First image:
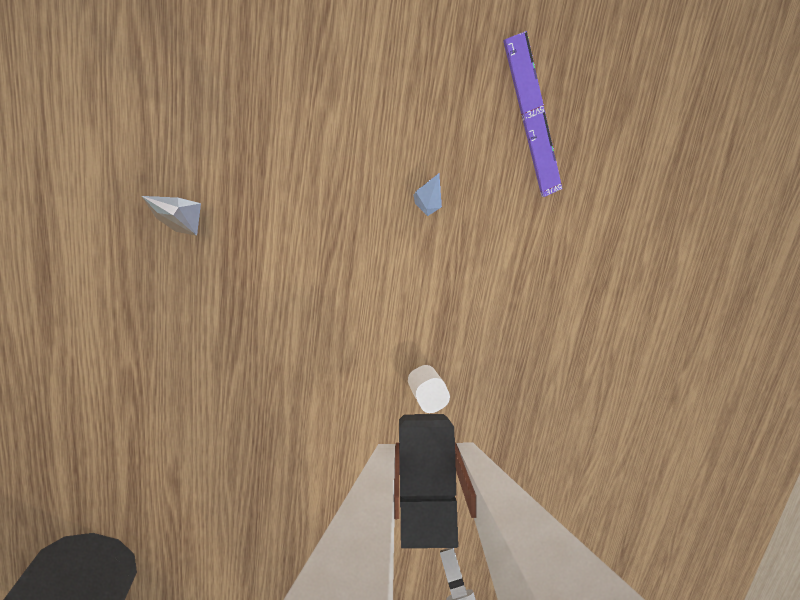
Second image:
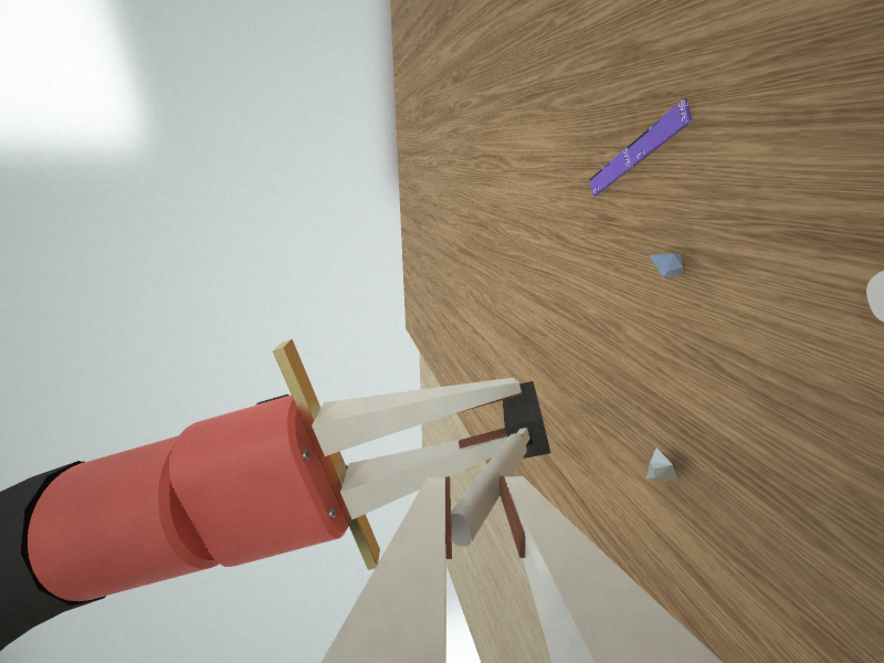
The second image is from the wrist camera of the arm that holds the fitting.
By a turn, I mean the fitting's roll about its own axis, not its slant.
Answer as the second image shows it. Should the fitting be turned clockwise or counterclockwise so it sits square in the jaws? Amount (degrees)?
16.0 deg clockwise
